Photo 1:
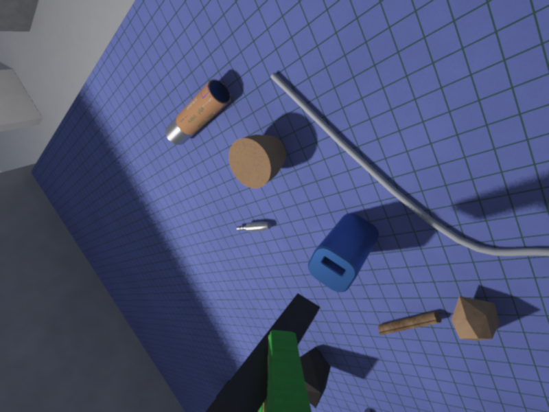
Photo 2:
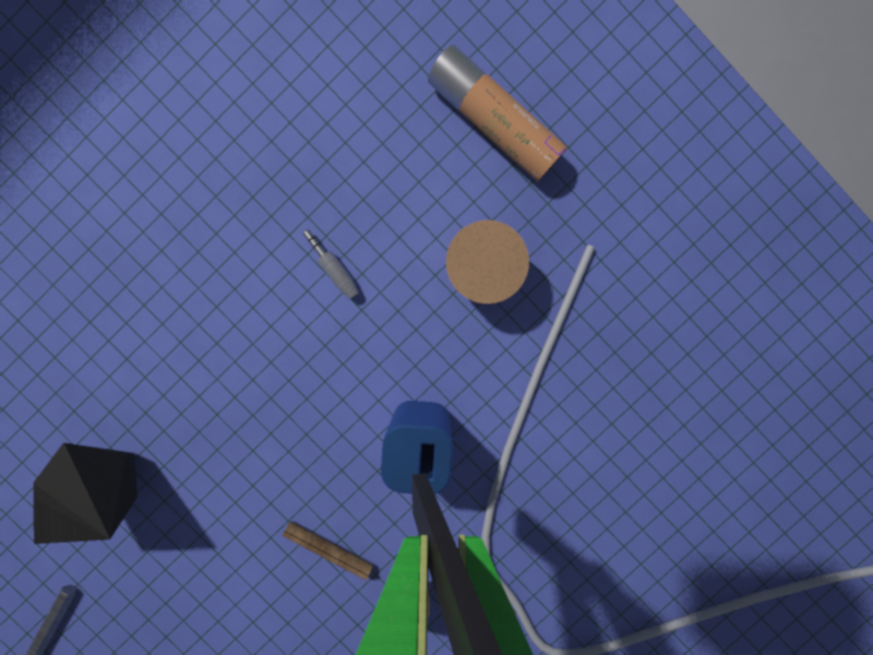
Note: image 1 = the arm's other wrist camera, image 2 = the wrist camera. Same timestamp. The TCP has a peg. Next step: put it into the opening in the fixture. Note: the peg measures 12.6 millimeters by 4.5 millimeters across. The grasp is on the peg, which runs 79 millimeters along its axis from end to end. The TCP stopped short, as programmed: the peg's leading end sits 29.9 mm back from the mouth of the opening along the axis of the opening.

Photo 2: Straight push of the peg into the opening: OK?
No. Swing the peg's back end 11 deg to the left, pivoting on its tip. Twist it 5 deg clockwise, as seen from its back end. Shift the peg 1.8 mm to the right. Then slide it straight in.
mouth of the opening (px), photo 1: x=333, y=266
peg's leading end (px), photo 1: x=307, y=303
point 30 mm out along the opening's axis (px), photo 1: x=309, y=301
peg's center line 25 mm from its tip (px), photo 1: x=284, y=336
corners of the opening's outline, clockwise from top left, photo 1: x=324, y=256, x=345, y=270, x=341, y=276, x=321, y=262
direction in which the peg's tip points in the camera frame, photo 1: [0.47, -0.27, 0.84]
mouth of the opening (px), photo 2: x=427, y=461
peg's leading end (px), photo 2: x=419, y=493
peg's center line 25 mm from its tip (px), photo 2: x=433, y=534
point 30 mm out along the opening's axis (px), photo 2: x=424, y=494
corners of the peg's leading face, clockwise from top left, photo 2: x=411, y=474, x=426, y=473, x=426, y=511, x=412, y=513
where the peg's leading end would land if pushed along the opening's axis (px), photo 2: x=422, y=460
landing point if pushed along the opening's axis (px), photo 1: x=331, y=268

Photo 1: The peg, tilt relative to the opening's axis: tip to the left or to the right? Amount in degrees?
0 deg

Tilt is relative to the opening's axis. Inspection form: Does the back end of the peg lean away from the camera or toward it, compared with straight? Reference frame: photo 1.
The back end leans 11° toward the camera.

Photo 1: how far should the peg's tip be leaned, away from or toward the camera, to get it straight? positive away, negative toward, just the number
-11°
